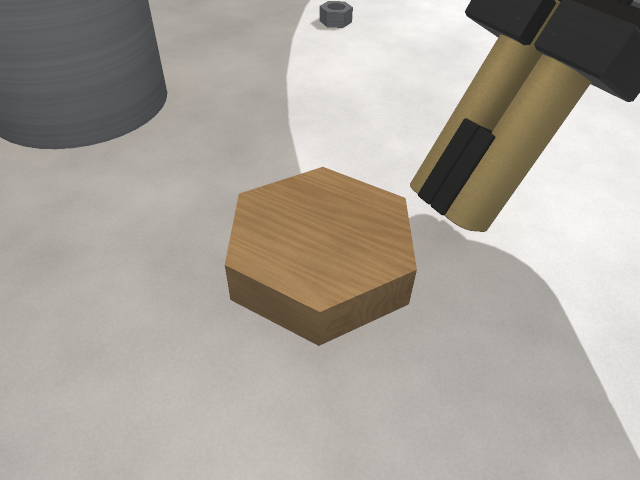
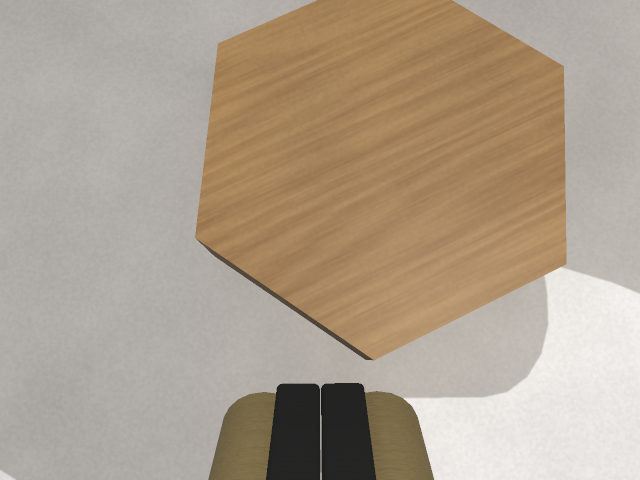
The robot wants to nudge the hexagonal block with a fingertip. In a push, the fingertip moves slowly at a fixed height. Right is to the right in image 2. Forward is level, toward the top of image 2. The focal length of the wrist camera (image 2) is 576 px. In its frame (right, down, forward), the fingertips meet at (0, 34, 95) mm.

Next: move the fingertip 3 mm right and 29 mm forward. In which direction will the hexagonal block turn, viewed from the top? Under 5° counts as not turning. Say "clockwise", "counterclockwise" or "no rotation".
no rotation

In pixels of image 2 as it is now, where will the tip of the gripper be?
(340, 273)
